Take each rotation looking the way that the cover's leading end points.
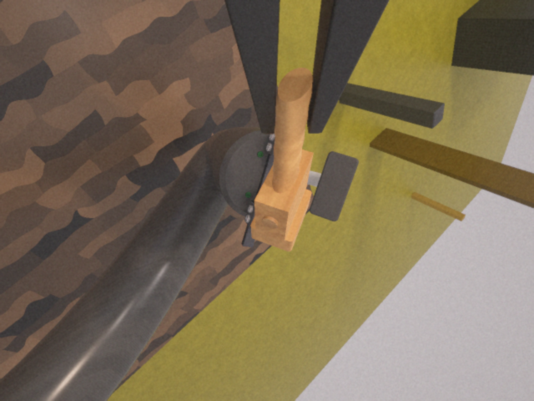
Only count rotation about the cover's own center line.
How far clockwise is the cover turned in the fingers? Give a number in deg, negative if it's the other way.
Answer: 22
